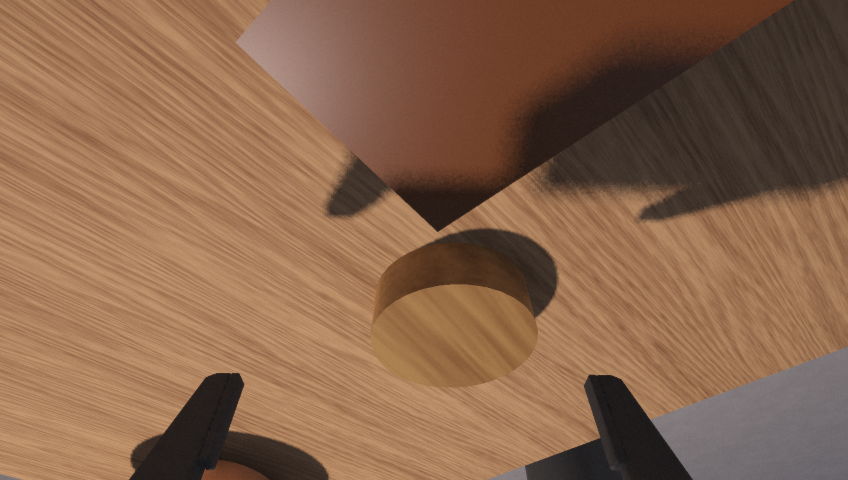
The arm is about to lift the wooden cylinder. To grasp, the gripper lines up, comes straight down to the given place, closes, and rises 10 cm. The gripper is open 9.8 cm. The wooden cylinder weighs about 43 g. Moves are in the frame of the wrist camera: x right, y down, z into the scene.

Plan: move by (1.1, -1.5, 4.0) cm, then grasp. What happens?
It's held firmly, and lifts cleanly.

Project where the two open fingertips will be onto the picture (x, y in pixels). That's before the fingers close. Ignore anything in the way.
(317, 303) and (575, 305)

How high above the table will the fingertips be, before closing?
1.5 cm
